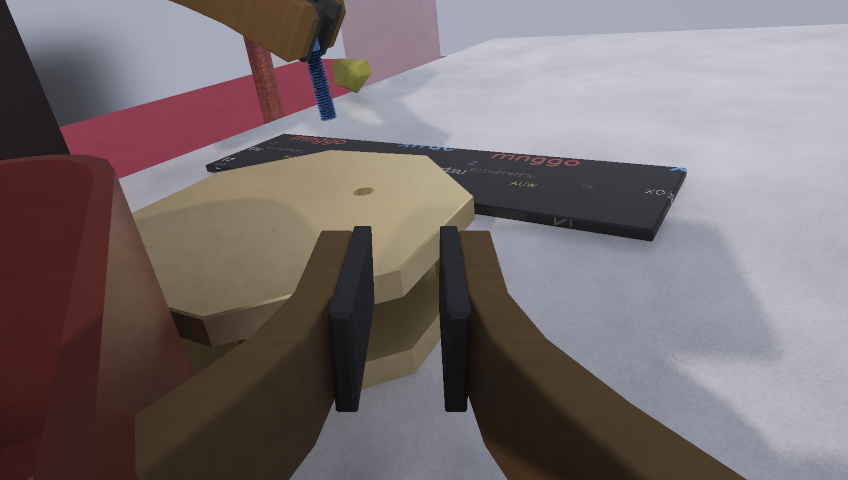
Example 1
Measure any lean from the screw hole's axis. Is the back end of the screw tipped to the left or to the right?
left

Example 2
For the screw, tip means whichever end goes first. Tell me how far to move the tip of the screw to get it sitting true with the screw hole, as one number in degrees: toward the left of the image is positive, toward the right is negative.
3°

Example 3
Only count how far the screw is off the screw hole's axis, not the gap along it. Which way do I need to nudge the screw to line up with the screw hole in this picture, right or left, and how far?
Right, 5.1 mm

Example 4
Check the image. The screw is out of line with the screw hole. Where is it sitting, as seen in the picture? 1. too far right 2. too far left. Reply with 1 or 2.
2

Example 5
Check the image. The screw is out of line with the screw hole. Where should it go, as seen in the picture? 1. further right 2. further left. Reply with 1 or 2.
1

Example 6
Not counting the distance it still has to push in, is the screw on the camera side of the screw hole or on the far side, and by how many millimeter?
On the far side, 3.7 mm.
